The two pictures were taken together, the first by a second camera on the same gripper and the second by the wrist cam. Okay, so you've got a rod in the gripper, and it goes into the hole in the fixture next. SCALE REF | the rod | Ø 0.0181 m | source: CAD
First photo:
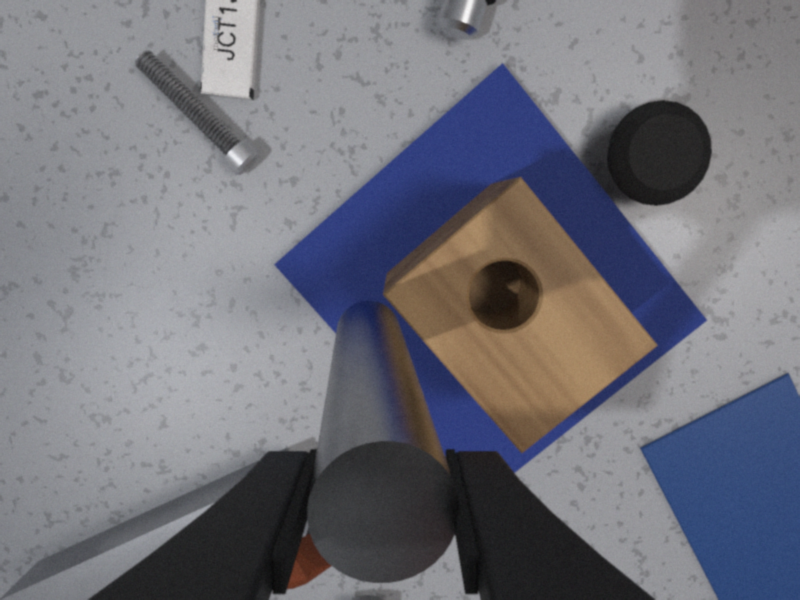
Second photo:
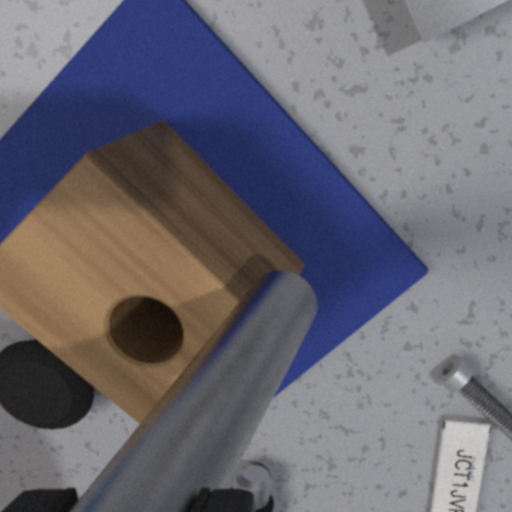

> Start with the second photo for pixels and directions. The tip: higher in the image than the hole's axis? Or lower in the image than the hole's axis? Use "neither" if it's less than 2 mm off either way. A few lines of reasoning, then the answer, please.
Tip at (283, 302), hole at (145, 332)
Gap along the axis ≈ 3.0 mm
Pushed straight in, it lands at (285, 298)
Its miss has a component of 33.9 px up in the image
Scale that way ≈ 3.42 px/mm
Offset = 33.9 / 3.42 = 9.9 mm
Answer: higher
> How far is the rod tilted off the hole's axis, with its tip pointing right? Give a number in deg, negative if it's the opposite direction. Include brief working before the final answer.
Tip at (283, 302)
50 mm back along its center line: (220, 399)
If it were straight, that would be at (237, 399)
The difference has a component of 17.5 px left
At about 5.06 px/mm, that's 17.5 / 5.06 = 3.5 mm
Its back end leans asin(3.5 / 50) = 4° that way, so its tip points right
Answer: 4
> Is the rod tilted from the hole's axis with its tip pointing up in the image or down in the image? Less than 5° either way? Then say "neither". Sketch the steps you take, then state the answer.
Tip at (283, 302)
50 mm back along its center line: (220, 399)
If it were straight, that would be at (237, 399)
The difference has a component of 0.6 px up in the image
At about 4.42 px/mm, that's 0.6 / 4.42 = 0.1 mm
Its back end leans asin(0.1 / 50) = 0° that way
Answer: neither
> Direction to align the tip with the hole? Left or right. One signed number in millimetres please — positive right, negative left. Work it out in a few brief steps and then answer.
Tip at (283, 302), hole at (145, 332)
Gap along the axis ≈ 3.0 mm
Pushed straight in, it lands at (285, 298)
Its miss has a component of 144.9 px right
Scale that way ≈ 3.7 px/mm
Offset = 144.9 / 3.7 = 39.2 mm
Answer: -39.2
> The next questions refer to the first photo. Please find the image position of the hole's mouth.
(504, 295)
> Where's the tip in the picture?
(368, 331)
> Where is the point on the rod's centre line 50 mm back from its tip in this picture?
(372, 382)
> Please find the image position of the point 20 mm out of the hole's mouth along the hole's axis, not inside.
(517, 307)
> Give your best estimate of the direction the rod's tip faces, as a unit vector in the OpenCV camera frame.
[-0.07, -0.16, 0.99]
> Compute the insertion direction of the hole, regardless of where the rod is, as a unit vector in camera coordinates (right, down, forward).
[0.00, -0.15, 0.99]
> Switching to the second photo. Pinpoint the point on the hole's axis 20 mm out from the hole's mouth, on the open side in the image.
(115, 366)
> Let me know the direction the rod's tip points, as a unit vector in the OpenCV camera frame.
[0.07, -0.42, 0.91]
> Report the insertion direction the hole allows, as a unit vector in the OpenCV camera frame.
[0.00, -0.42, 0.91]
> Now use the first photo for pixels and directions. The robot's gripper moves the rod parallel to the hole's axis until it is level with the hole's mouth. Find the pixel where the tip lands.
(368, 329)
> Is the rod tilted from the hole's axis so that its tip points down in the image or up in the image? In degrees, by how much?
0°
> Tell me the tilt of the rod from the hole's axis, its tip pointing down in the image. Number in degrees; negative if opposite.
0
